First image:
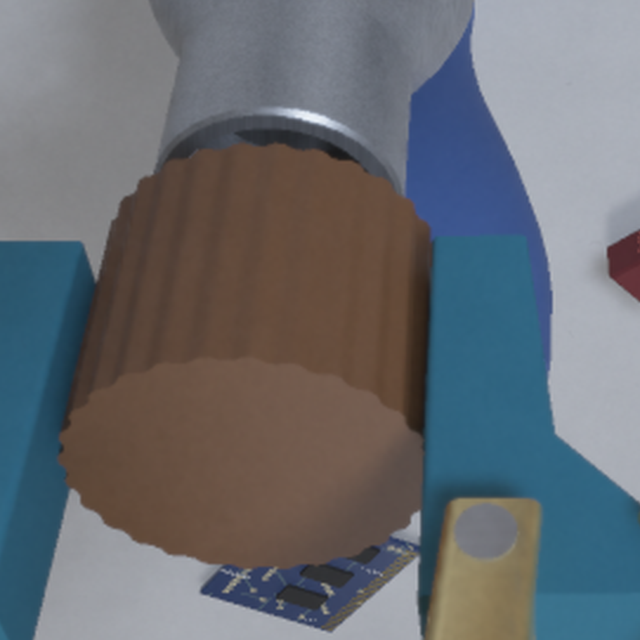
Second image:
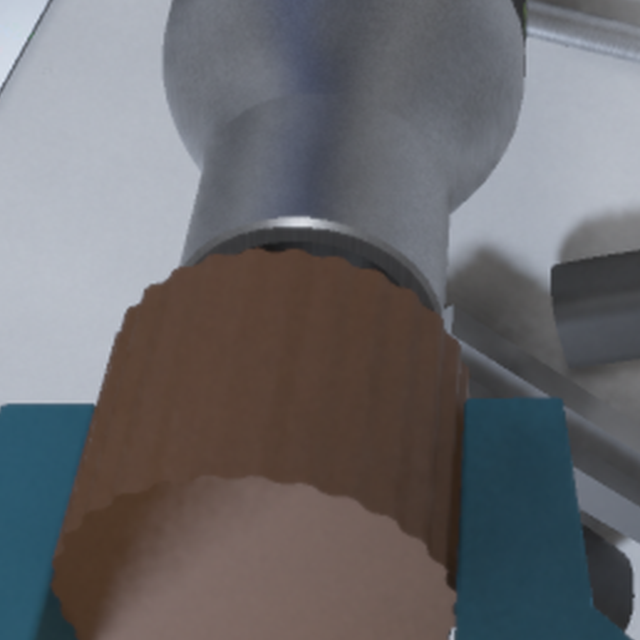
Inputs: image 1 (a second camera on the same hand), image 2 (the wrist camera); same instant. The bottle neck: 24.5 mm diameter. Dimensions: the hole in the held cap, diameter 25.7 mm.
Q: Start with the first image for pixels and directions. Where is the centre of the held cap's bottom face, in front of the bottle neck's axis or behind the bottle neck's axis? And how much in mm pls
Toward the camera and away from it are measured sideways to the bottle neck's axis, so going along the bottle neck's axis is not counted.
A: 0.2 mm behind
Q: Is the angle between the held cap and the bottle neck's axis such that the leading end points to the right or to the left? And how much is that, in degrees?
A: 0.3° left
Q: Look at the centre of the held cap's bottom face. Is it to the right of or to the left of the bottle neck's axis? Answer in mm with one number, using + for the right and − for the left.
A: 0.5
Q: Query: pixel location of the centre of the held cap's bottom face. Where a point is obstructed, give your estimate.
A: x=275, y=261
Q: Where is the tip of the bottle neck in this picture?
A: x=278, y=203
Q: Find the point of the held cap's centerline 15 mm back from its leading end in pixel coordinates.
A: x=258, y=390
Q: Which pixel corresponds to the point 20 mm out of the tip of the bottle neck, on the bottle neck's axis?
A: x=254, y=367
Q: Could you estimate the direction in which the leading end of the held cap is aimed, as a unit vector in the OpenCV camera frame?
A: [0.00, -0.71, 0.70]
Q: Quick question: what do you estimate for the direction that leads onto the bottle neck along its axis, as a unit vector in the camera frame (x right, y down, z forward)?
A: [0.00, -0.71, 0.70]
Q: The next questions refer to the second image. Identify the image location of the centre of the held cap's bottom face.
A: x=292, y=381
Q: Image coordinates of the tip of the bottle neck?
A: x=307, y=324
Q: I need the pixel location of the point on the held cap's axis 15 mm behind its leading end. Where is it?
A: x=270, y=517
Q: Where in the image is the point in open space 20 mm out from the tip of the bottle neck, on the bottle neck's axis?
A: x=281, y=497
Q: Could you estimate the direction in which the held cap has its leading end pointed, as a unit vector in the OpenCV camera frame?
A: [0.01, -0.71, 0.70]
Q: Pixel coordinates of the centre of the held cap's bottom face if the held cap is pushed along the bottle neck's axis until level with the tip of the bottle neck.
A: x=302, y=322
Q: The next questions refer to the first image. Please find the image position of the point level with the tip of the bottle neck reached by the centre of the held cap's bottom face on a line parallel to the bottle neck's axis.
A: x=283, y=205
